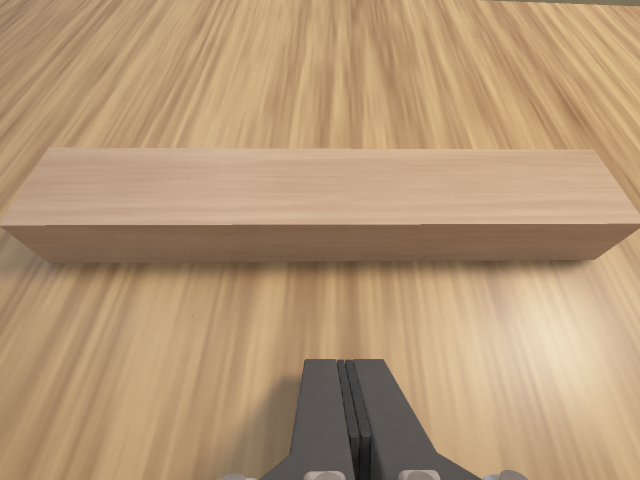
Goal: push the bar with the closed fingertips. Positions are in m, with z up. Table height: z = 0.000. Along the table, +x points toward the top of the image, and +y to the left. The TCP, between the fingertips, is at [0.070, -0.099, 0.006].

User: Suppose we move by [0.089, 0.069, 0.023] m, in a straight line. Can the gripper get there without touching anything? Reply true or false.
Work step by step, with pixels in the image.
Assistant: Path of the gripper's tip: [344, 379] to [165, 129]
Height above the table: 0.006 m to 0.029 m
After 0.052 m, a finger hits the bar at [217, 231].
Answer: false
